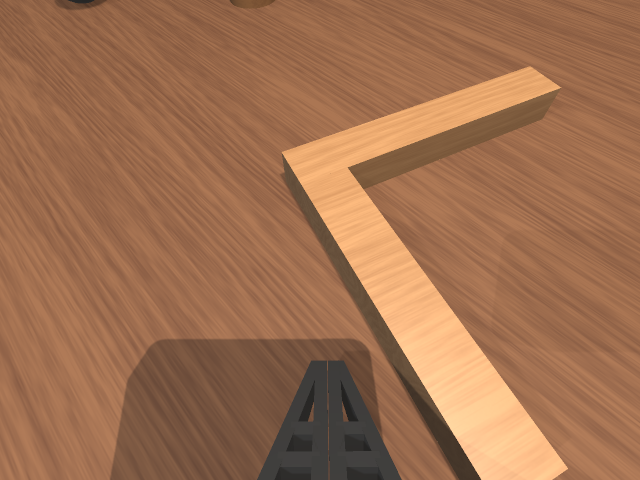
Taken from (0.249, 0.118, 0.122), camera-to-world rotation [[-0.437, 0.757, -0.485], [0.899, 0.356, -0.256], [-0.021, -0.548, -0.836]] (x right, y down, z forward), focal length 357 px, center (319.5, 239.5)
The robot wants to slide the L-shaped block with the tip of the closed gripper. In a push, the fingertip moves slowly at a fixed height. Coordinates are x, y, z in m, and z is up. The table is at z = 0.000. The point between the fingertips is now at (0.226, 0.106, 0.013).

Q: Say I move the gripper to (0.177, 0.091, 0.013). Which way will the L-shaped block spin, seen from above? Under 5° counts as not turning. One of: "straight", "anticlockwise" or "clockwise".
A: straight

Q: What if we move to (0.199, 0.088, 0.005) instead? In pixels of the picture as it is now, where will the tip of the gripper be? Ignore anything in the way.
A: (311, 280)

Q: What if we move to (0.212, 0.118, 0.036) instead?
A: (392, 313)
